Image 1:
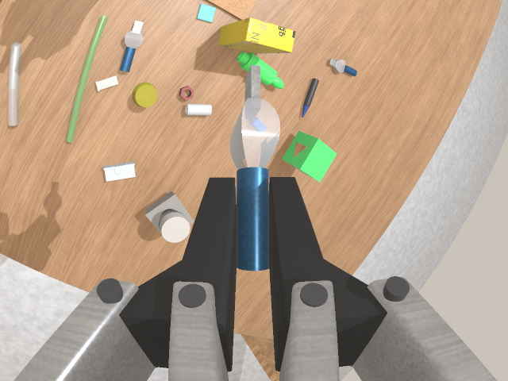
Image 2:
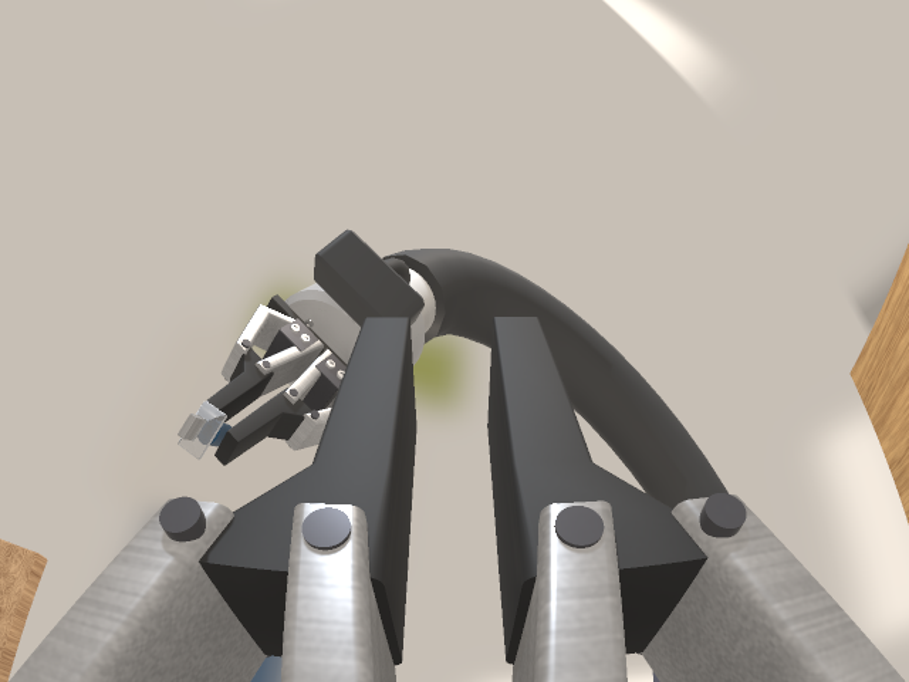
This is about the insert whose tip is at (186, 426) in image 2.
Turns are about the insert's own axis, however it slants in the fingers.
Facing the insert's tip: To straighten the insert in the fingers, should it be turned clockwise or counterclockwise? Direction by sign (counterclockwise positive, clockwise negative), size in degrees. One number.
-12
